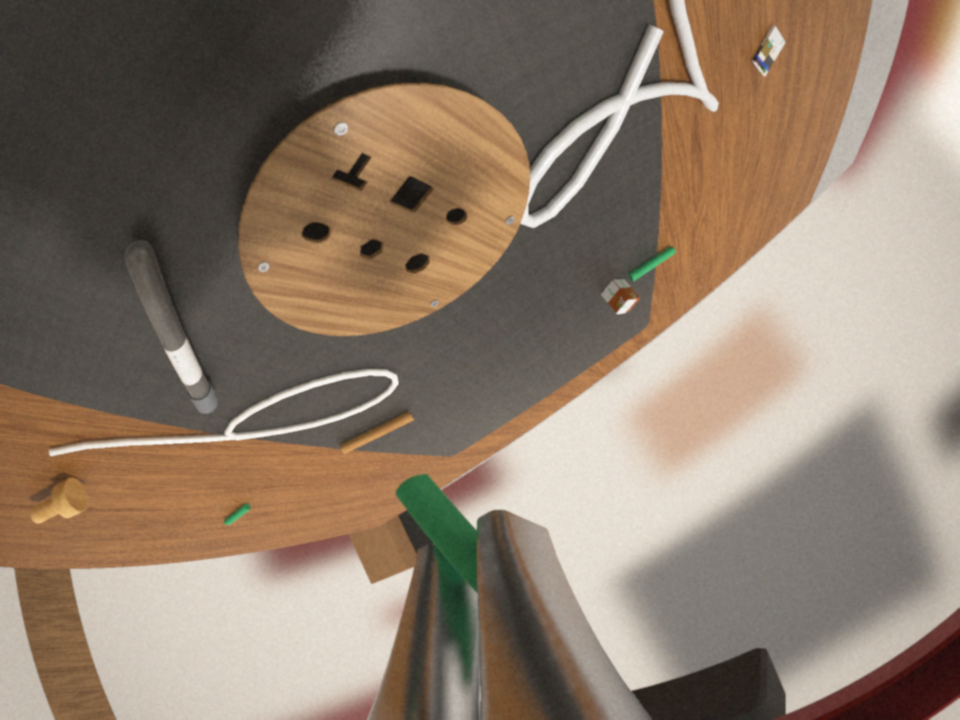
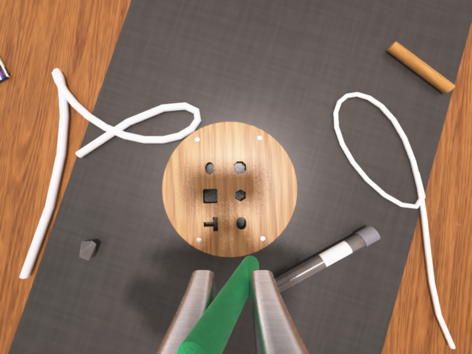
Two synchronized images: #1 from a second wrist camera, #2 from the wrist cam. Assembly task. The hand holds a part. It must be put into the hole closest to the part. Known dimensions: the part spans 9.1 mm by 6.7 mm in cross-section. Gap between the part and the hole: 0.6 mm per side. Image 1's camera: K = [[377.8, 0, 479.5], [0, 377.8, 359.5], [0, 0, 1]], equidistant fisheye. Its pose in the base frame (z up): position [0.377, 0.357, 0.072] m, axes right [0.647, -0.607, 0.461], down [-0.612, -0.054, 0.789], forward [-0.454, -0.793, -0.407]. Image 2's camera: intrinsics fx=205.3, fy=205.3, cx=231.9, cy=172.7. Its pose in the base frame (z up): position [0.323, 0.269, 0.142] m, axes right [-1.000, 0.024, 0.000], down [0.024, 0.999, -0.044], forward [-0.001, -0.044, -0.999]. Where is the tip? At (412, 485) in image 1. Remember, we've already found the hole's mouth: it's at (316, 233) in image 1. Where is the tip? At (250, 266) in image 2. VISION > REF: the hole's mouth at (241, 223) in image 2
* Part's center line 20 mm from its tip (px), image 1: (472, 556)
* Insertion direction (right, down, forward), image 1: [-0.46, -0.79, 0.41]
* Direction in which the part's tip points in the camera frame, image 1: [-0.65, -0.56, 0.52]
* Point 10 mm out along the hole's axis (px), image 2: (241, 226)
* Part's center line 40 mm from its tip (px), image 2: (211, 333)
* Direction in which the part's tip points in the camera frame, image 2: [0.31, 0.05, 0.95]
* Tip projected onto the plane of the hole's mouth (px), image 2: (241, 224)
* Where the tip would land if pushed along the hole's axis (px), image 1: (315, 233)
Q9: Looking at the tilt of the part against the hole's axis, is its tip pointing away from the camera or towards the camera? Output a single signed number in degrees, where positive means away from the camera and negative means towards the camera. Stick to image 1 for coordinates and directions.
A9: 13
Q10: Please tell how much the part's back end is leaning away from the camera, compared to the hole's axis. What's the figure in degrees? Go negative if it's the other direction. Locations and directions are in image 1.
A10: -13
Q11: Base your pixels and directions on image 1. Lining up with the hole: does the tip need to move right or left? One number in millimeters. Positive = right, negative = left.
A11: 0
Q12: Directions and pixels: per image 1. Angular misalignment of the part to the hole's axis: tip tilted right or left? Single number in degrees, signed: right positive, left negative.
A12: -13
